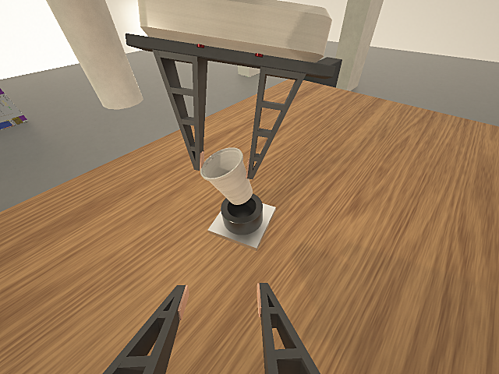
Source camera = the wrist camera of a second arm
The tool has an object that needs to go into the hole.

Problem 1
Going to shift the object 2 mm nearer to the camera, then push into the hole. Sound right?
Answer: No. Swing the object's top 18 deg to the right, pivoting on its tip. Then make that move, and push it straight in.
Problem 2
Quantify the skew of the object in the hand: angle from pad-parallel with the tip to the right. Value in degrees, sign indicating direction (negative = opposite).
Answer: 26
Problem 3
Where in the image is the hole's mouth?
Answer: (241, 206)
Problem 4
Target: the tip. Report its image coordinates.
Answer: (240, 194)
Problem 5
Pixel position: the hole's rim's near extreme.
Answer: (243, 217)
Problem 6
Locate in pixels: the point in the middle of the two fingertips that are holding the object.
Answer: (224, 173)
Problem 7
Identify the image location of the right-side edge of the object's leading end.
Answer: (252, 190)
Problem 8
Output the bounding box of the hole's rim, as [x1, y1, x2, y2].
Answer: [227, 195, 256, 217]
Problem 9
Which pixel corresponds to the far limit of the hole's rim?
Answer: (240, 195)
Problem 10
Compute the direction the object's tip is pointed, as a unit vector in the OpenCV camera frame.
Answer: [0.34, 0.65, 0.68]
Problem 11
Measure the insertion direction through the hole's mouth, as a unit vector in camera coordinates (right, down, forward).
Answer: [0.02, 0.70, 0.72]
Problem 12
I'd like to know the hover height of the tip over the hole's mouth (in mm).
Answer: 13 mm
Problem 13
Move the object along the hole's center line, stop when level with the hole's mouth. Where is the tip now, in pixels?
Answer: (242, 204)
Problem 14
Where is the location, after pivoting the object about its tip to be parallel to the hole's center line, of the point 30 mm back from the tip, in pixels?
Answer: (237, 168)
